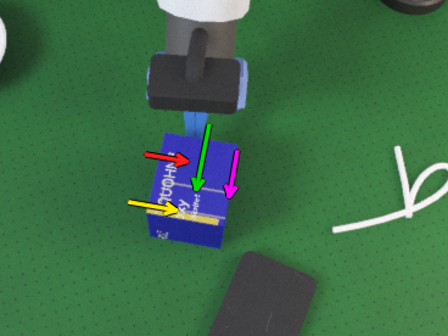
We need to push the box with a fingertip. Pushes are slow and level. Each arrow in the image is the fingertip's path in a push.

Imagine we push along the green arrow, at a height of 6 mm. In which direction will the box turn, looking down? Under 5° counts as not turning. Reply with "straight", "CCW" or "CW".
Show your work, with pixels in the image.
The push goes from (209, 125) to (196, 189).
In the image, it goes mostly down.
The center of mass is at (193, 191). Projected to the push's height, it's at (192, 201).
The push's line passes through the center of mass.
Pushing down, through the center of mass, slides it with almost no turn.
Answer: straight
